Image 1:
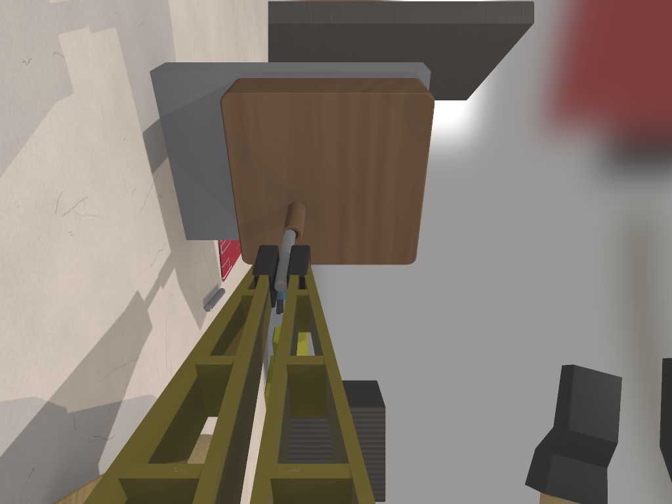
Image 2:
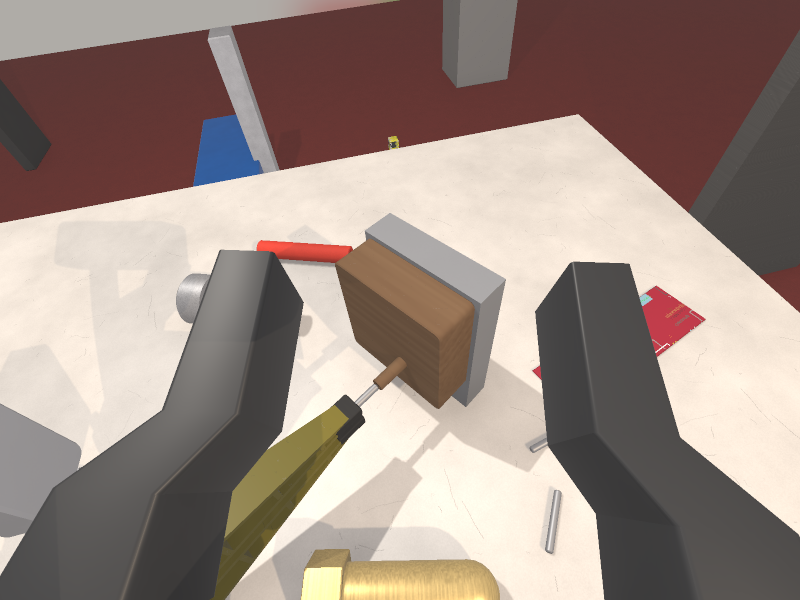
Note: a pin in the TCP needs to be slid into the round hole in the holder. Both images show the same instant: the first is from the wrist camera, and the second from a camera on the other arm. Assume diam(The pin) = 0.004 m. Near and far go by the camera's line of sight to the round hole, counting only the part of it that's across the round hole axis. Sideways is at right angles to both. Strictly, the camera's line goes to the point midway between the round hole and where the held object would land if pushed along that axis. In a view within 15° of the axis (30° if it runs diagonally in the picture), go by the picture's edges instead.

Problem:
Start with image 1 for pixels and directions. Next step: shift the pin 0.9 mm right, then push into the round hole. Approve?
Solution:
Yes. It's already straight, so go ahead.
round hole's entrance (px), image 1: (292, 234)
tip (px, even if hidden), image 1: (290, 233)
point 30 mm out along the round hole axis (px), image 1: (284, 287)
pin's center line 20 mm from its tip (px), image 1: (284, 266)
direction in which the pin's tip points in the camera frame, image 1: [0.00, -0.54, 0.84]
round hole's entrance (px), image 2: (377, 385)
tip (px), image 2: (376, 386)
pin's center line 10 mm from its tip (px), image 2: (362, 399)
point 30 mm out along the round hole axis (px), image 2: (333, 427)
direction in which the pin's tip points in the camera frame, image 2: [0.69, -0.59, 0.42]
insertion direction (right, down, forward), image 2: [0.69, -0.59, 0.42]
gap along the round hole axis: 0.1 mm
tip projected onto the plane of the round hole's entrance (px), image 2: (376, 385)
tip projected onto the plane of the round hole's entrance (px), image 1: (290, 233)

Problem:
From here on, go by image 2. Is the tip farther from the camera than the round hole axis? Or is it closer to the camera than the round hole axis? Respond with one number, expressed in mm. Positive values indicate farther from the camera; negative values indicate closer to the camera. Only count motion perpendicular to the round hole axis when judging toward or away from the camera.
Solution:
0.9

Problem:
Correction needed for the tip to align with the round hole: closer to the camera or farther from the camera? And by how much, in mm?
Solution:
0.9 mm closer
